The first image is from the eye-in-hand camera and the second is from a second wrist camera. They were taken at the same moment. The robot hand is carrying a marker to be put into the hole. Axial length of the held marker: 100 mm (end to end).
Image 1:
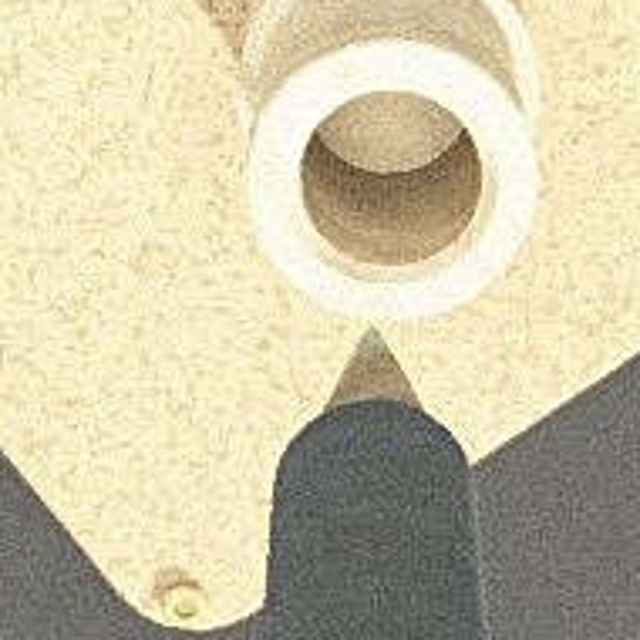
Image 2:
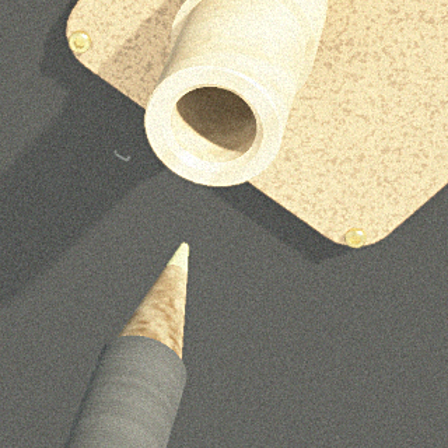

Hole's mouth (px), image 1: [390, 182]
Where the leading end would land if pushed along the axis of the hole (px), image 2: [223, 134]
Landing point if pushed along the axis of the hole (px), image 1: [372, 201]
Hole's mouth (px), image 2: [211, 129]
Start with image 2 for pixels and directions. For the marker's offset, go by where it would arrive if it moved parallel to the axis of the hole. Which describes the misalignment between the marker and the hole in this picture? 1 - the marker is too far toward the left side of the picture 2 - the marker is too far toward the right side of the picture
2
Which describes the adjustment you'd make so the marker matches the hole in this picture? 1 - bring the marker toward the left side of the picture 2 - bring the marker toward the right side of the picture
1
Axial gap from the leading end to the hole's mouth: 35 mm
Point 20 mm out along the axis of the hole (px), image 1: [392, 253]
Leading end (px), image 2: [184, 246]
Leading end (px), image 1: [372, 335]
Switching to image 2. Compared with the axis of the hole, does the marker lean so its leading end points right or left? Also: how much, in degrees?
0°
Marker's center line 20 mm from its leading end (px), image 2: [157, 324]
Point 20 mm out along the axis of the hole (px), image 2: [189, 190]
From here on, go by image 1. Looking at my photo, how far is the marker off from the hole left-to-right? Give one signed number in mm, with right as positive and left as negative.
-2 mm
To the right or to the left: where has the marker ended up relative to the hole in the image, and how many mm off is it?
To the left, 2 mm
